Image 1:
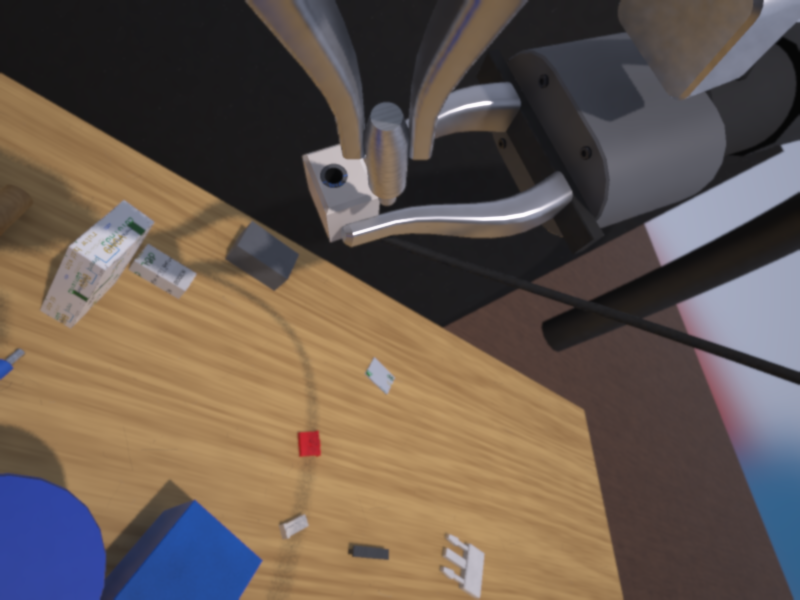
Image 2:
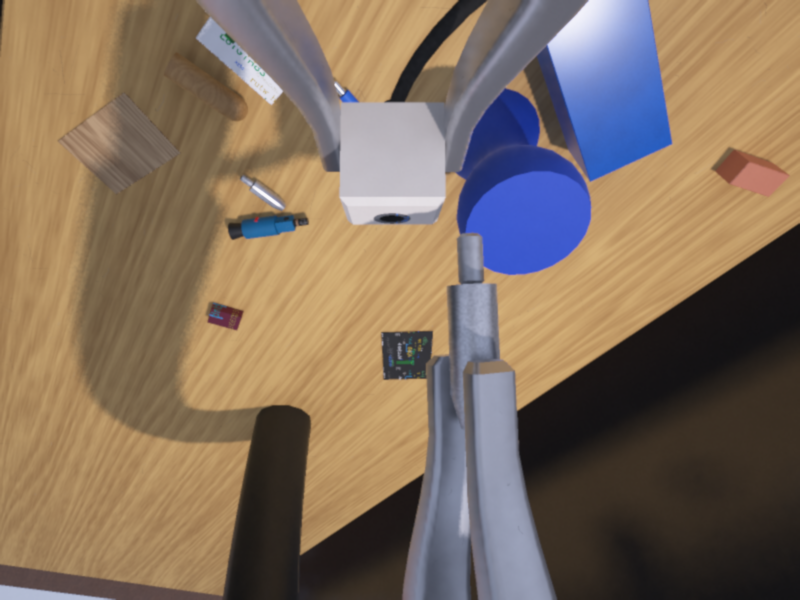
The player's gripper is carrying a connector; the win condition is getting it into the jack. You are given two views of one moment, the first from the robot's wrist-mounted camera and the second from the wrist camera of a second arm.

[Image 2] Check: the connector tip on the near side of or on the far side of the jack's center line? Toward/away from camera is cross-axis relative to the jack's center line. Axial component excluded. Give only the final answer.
near side
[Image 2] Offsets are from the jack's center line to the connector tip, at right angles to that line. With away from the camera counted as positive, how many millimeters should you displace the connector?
10 mm
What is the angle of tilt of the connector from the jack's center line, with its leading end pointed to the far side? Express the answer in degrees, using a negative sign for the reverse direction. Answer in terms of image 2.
-5
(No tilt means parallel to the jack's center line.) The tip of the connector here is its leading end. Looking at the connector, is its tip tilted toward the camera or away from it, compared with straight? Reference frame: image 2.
toward
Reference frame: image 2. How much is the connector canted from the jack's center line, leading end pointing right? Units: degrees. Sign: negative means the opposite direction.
-2
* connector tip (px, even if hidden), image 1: (386, 198)
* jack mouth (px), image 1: (333, 175)
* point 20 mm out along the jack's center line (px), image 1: (330, 138)
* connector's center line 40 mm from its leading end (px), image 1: (386, 120)
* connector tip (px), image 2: (469, 234)
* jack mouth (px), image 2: (392, 218)
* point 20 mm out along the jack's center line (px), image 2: (392, 300)
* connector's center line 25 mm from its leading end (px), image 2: (474, 350)
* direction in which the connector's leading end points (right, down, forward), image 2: [-0.04, -1.00, 0.03]
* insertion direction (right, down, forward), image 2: [0.00, -0.99, 0.12]
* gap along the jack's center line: 0.7 cm
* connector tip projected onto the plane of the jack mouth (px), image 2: (468, 203)
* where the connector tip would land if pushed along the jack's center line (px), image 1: (385, 208)
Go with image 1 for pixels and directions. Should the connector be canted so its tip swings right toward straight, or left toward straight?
Left
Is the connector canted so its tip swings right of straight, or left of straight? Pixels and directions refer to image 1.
Right
